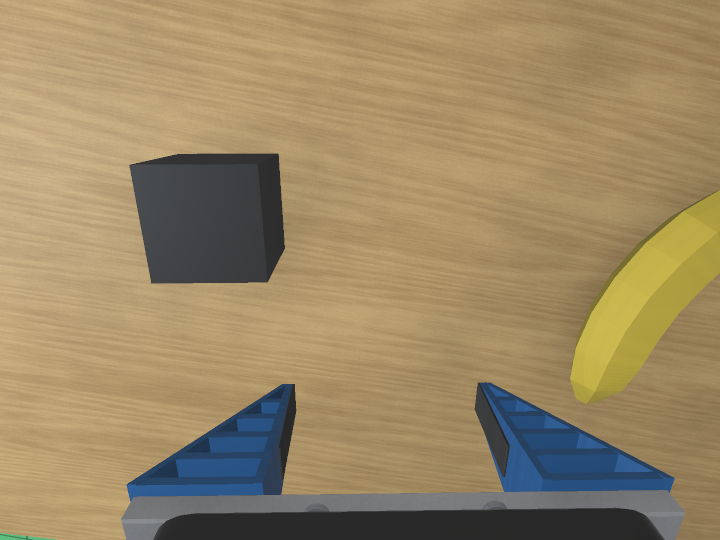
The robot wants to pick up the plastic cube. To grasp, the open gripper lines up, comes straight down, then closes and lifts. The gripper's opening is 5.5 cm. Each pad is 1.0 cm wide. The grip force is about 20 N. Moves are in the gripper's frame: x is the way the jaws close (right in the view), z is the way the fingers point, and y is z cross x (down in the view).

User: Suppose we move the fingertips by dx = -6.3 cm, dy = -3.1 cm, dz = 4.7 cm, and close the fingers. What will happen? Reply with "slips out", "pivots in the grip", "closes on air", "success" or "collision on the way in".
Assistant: success
